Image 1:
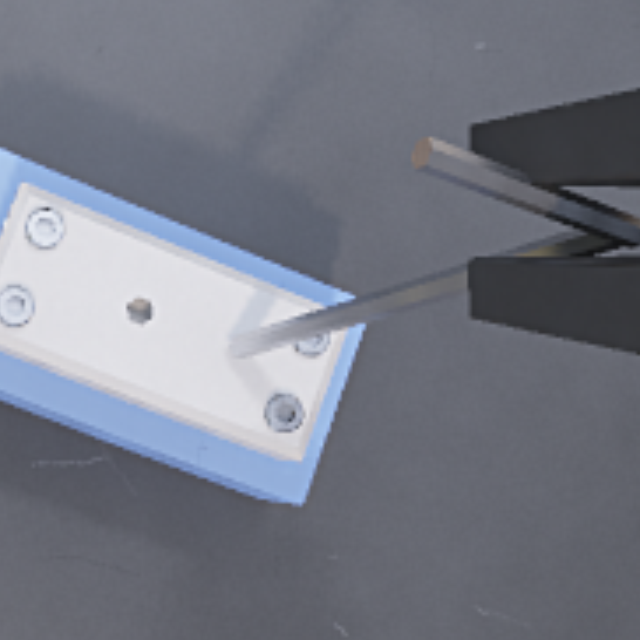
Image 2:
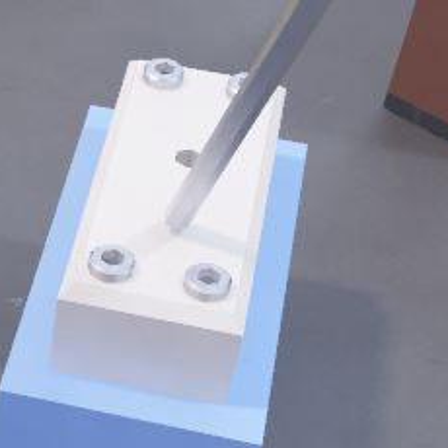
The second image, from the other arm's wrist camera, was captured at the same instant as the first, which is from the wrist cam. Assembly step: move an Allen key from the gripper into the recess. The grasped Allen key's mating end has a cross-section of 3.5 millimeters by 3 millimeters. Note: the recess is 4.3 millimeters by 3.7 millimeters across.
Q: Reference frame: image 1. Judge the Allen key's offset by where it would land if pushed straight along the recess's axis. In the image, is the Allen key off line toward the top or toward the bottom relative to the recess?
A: Toward the bottom

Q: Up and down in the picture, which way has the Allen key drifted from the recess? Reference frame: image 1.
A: Down

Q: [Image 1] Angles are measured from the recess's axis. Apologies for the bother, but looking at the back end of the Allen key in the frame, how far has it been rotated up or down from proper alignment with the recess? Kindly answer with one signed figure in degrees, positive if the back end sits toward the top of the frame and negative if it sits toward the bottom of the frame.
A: +7°

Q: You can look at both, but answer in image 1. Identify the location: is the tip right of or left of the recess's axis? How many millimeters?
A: right, 14.3 mm

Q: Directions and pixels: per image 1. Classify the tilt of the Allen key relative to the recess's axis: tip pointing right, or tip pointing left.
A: left

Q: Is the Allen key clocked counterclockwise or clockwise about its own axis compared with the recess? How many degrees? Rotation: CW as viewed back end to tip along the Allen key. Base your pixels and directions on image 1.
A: counterclockwise, 10 deg
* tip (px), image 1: (237, 347)
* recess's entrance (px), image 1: (140, 311)
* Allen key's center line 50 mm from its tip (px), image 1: (453, 282)
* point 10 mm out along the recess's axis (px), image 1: (150, 305)
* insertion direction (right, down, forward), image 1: [-0.42, 0.13, 0.90]
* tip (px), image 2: (175, 220)
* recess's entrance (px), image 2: (189, 158)
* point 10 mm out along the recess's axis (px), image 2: (202, 95)
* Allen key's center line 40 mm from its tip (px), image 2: (302, 15)
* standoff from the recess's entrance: 1.3 mm
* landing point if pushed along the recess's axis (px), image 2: (174, 228)
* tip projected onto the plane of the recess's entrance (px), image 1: (235, 348)

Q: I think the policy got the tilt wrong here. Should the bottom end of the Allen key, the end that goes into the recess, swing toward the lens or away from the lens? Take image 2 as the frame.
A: toward

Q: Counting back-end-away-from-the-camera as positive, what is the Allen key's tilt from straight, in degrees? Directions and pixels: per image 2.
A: -16 degrees
